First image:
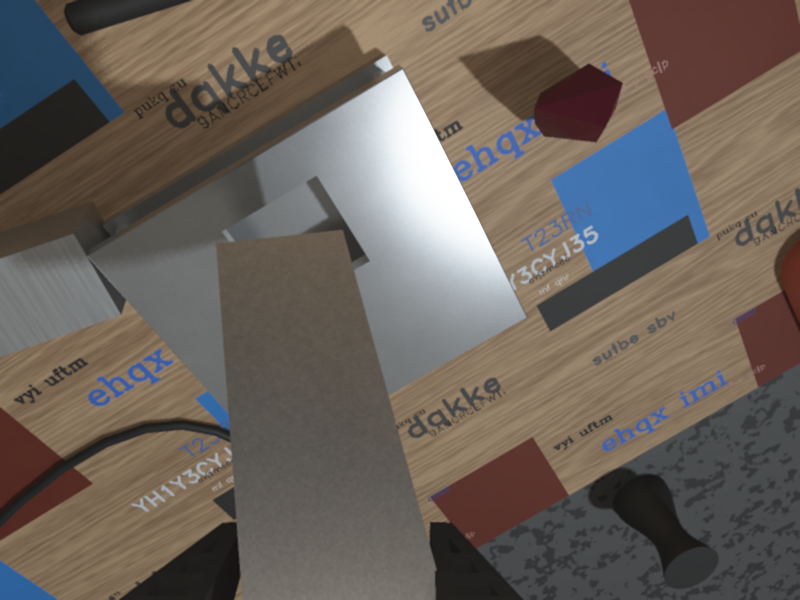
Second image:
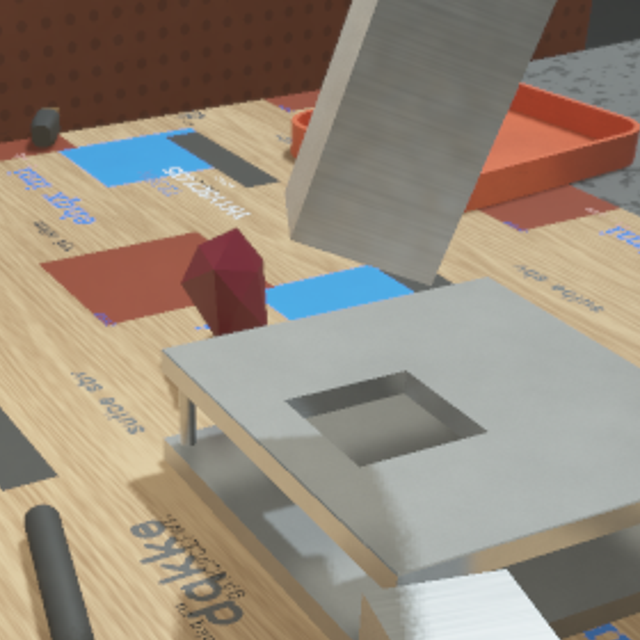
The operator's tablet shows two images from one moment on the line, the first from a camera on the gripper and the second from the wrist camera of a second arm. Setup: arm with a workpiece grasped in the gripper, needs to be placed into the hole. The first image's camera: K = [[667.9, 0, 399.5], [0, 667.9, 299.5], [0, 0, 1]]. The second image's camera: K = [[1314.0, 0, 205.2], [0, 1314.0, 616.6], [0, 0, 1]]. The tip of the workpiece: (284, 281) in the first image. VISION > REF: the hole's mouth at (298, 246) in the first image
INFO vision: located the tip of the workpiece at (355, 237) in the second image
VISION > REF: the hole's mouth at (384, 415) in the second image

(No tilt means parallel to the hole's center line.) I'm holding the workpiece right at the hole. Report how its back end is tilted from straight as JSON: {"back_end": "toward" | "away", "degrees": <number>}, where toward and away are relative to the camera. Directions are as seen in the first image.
{"back_end": "away", "degrees": 18}

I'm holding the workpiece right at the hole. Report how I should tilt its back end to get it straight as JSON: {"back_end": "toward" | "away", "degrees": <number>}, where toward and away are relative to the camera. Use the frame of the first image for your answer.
{"back_end": "toward", "degrees": 18}

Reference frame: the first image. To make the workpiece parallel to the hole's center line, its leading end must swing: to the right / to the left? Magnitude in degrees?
1° right

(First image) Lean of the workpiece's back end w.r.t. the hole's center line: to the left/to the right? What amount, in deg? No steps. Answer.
1° right

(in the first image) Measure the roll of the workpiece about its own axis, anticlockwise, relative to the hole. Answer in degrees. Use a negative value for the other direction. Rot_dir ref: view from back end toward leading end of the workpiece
-27

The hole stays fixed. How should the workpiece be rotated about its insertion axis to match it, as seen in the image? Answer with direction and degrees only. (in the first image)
counterclockwise 27 degrees

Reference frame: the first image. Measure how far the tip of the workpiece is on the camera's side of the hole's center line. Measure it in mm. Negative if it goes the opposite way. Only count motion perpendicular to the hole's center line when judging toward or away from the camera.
11.4

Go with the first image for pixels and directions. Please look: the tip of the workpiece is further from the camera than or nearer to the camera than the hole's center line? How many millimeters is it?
11.4 mm nearer

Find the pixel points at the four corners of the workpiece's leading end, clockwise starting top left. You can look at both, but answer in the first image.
(215, 243), (342, 229), (343, 314), (231, 328)

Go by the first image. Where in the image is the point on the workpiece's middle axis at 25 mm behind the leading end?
(296, 348)

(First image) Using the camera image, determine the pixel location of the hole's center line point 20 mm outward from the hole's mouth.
(302, 270)

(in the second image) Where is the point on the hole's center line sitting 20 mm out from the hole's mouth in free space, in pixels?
(390, 344)

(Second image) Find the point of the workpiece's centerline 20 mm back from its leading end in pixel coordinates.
(388, 153)

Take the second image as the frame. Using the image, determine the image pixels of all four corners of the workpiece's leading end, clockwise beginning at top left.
(284, 192), (413, 234), (431, 286), (289, 240)

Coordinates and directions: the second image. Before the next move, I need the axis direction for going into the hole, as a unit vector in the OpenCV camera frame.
[0.01, 0.79, 0.61]

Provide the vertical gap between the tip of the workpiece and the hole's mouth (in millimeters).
50.0

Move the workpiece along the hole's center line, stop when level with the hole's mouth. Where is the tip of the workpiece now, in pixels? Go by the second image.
(343, 428)

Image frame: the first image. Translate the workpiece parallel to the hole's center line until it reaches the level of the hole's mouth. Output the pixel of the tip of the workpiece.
(276, 219)
